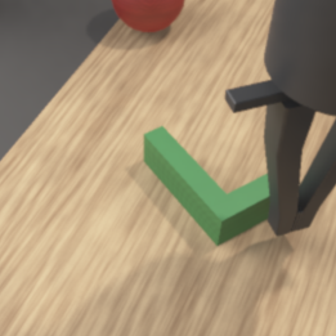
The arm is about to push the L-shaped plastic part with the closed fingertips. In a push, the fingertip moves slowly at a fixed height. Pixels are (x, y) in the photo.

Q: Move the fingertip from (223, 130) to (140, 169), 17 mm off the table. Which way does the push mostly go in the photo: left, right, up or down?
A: left

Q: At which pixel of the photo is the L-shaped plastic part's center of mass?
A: (211, 189)

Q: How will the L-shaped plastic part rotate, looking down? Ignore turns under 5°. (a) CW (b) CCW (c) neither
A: b
